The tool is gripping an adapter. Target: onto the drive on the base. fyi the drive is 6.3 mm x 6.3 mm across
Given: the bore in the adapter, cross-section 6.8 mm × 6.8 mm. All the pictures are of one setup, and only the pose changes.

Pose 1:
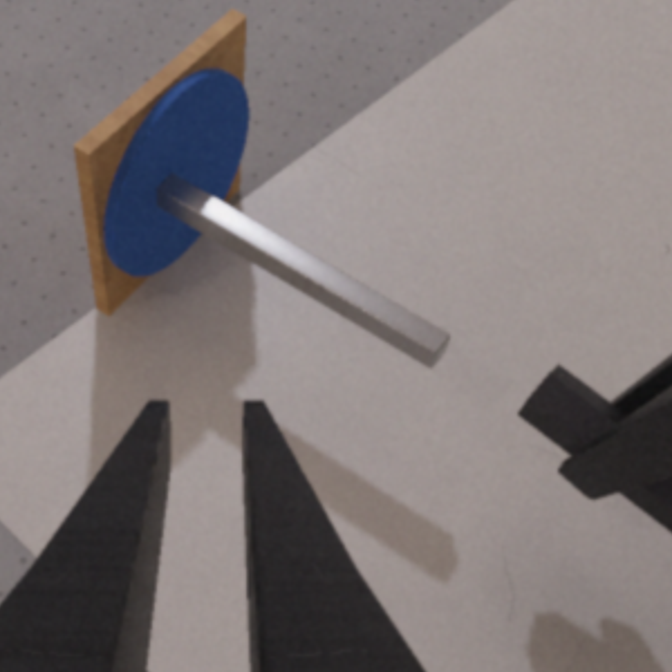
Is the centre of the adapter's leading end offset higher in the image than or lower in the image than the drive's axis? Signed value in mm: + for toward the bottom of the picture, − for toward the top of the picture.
-3

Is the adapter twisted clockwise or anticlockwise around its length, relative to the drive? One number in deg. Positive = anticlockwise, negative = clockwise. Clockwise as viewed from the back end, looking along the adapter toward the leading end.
0

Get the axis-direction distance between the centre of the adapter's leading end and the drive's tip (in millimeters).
22

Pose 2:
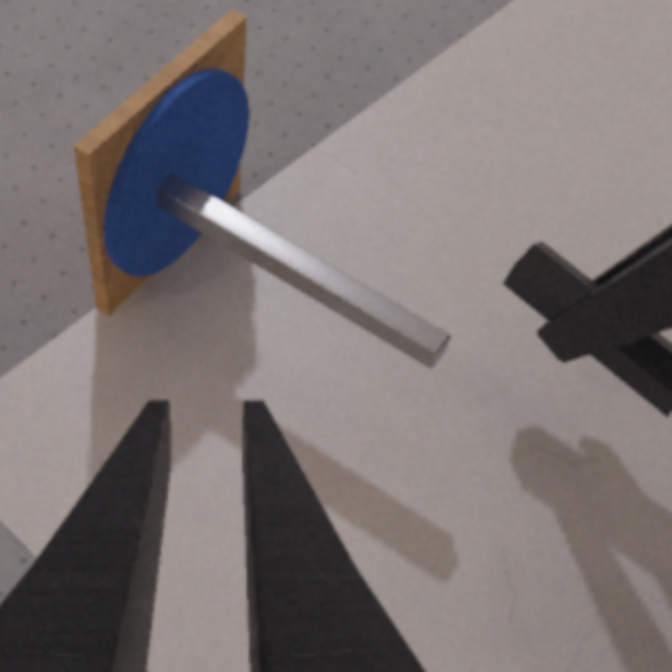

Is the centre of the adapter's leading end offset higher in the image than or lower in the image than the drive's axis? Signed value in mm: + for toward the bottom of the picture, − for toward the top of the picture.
-25

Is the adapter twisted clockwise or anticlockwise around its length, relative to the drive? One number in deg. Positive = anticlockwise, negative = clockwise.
-5

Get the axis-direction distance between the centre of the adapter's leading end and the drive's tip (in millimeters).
1

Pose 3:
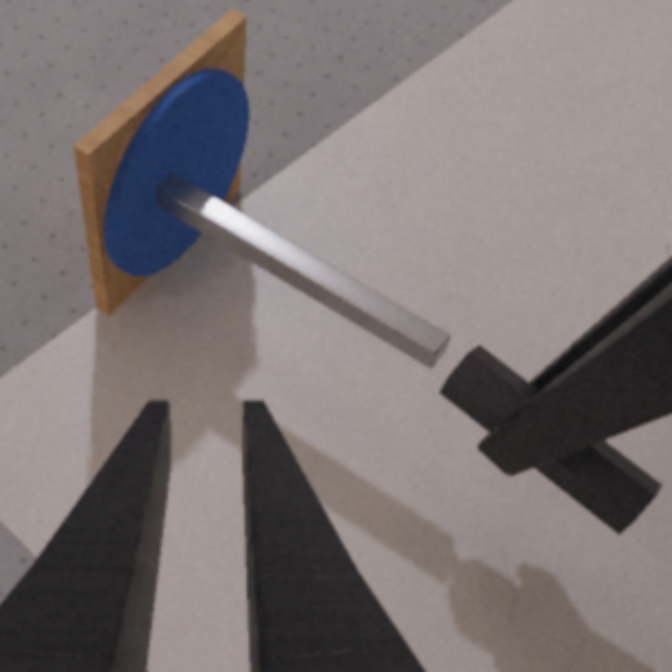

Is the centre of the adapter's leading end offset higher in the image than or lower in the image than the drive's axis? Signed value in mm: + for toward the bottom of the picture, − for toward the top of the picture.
1

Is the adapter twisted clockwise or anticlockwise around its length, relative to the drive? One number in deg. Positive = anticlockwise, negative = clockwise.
-2

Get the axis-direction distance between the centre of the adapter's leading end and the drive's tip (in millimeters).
5

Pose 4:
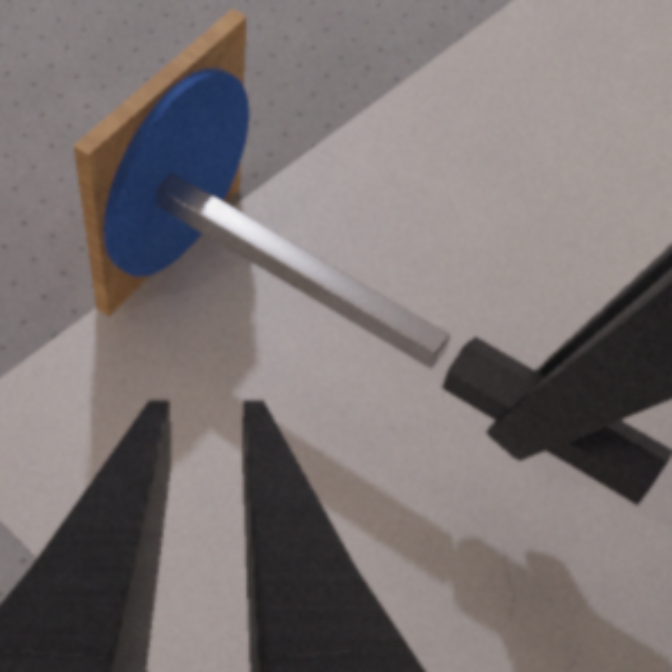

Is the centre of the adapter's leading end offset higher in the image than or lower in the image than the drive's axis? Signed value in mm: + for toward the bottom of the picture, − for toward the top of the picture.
0

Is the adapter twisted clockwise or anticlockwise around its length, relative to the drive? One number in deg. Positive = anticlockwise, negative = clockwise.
0

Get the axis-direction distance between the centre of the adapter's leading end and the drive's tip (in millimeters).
4

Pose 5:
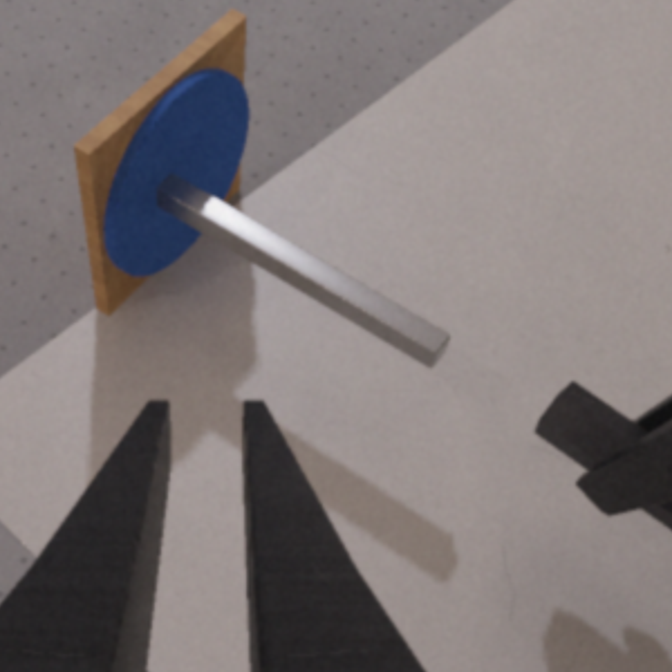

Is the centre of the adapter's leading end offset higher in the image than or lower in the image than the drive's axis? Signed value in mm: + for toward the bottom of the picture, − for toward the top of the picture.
-2

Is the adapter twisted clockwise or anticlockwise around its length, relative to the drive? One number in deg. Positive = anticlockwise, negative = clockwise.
12

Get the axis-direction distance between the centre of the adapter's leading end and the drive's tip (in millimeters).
26

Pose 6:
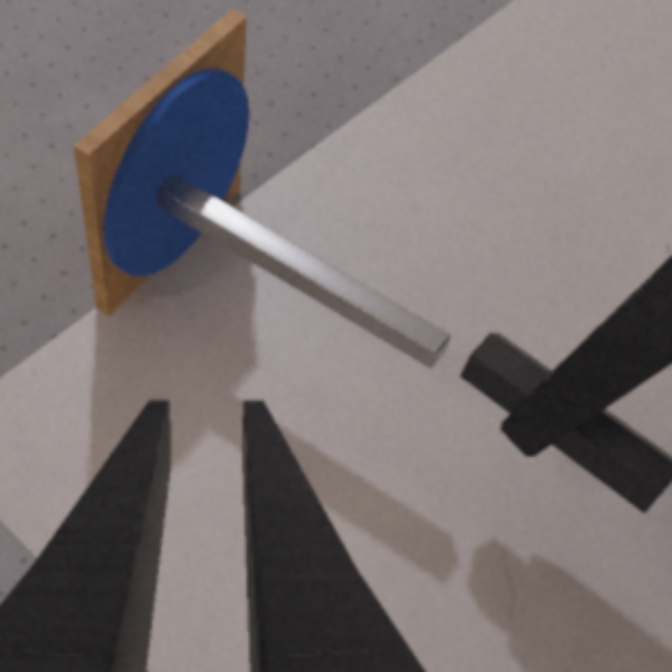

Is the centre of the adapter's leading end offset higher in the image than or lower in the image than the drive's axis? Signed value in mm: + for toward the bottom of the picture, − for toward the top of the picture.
-4

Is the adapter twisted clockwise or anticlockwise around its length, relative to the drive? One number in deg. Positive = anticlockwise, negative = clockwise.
-16

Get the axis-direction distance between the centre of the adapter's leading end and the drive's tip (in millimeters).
7

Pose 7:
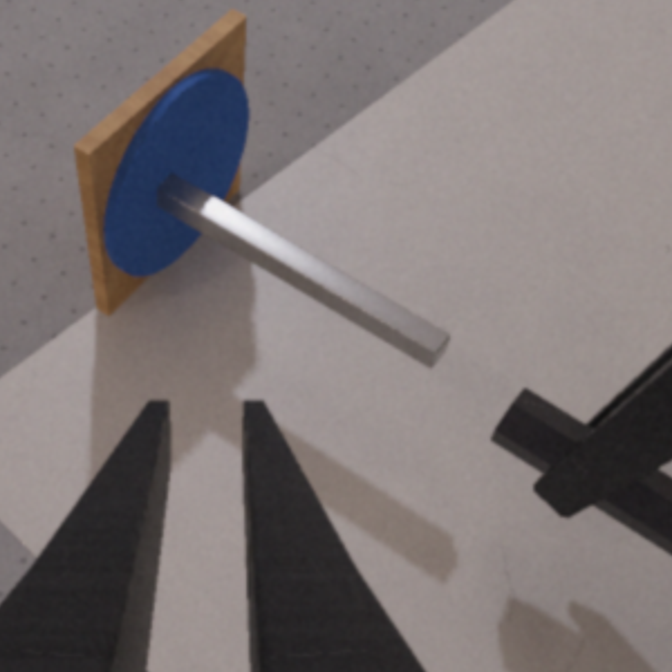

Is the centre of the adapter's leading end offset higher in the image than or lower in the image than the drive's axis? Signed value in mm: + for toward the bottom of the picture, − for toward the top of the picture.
4

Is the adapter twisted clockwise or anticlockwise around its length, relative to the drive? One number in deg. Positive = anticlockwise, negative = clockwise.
13

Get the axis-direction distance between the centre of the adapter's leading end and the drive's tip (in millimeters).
19

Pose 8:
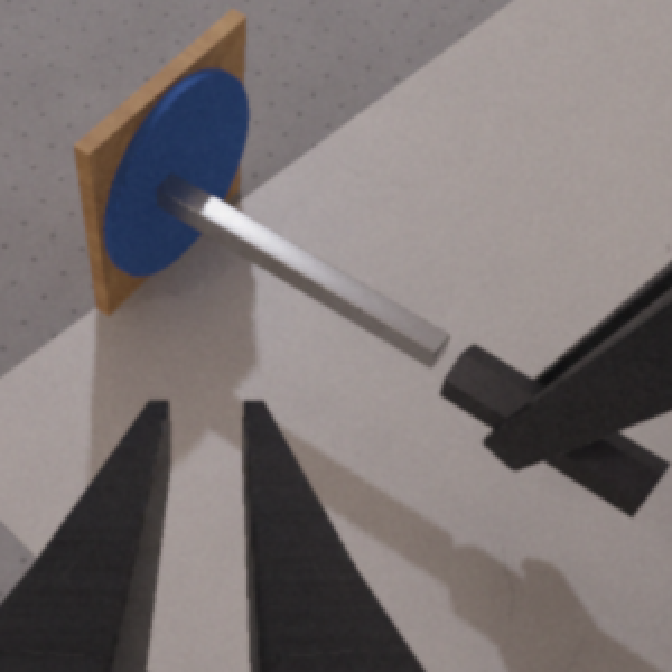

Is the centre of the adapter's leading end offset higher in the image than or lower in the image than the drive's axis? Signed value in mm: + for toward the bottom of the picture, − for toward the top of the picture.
1

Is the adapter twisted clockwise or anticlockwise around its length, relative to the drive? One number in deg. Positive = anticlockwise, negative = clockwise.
3

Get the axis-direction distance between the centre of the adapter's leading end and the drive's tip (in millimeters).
5
